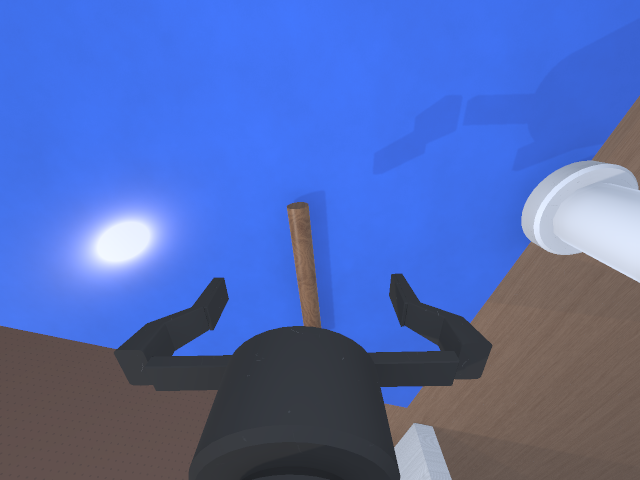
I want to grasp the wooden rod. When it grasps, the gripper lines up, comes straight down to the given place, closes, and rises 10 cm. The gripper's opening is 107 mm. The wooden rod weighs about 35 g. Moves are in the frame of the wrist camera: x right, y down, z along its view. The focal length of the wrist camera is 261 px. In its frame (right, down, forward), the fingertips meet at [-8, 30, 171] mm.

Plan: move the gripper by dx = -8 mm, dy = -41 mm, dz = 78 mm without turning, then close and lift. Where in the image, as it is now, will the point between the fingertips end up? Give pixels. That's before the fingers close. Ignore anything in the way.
[303, 228]

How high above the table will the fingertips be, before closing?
18 mm

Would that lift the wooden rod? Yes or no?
No
